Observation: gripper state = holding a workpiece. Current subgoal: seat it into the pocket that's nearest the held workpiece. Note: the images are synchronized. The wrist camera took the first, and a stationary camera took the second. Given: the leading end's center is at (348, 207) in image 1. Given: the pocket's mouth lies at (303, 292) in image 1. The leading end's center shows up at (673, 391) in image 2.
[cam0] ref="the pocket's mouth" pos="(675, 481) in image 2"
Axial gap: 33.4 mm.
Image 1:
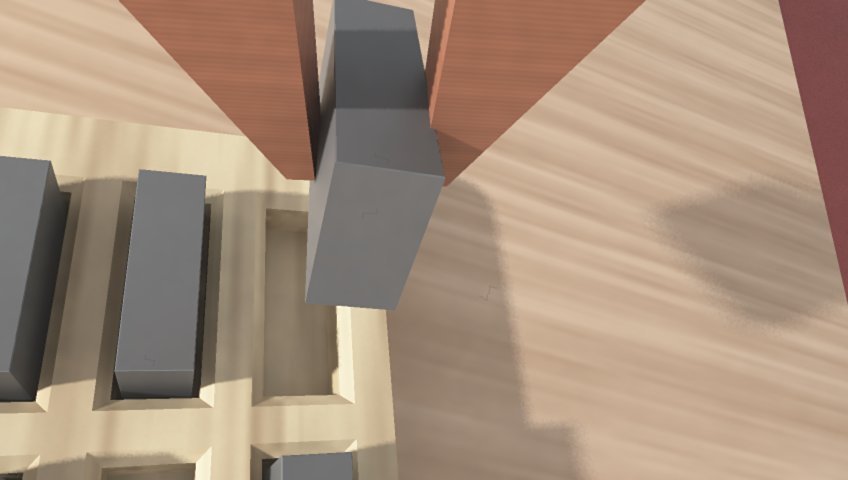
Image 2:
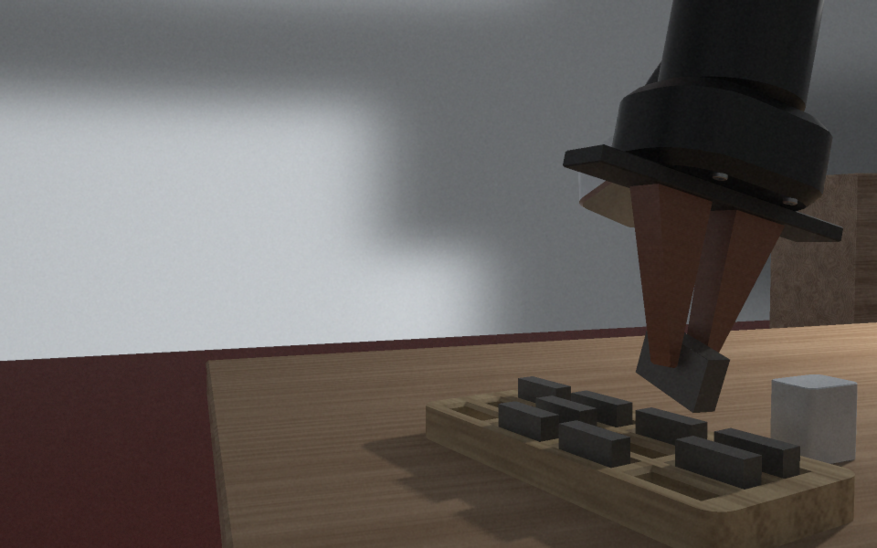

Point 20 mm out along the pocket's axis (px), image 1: (326, 243)
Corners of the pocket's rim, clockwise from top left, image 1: (267, 202), (335, 208), (342, 392), (264, 393)
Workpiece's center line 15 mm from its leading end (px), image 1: (371, 112)
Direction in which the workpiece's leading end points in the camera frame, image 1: [-0.26, 0.68, 0.69]
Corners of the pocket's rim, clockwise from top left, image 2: (628, 472), (652, 466), (725, 491), (700, 498)
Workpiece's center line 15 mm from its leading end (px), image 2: (684, 353)
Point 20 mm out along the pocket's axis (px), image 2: (675, 428)
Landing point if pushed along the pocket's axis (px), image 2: (672, 480)
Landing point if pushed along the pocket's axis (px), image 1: (302, 300)

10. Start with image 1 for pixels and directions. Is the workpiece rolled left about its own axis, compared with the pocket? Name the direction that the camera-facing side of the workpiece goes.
Yes

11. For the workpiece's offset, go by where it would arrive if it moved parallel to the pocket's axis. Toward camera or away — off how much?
1.3 mm toward the camera.

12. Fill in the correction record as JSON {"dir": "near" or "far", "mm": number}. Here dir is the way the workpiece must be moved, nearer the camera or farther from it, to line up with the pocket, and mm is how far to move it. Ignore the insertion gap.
{"dir": "far", "mm": 1.3}

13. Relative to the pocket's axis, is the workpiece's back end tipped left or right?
Left

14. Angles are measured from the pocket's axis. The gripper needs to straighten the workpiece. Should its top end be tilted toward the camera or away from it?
toward

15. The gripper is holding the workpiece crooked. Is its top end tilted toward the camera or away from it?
away

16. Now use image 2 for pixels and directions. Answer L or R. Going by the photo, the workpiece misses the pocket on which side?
L

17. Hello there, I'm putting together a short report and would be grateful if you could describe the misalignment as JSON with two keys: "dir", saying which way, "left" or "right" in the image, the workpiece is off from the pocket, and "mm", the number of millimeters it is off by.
{"dir": "left", "mm": 1.0}

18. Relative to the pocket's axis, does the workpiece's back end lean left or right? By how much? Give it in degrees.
14° right
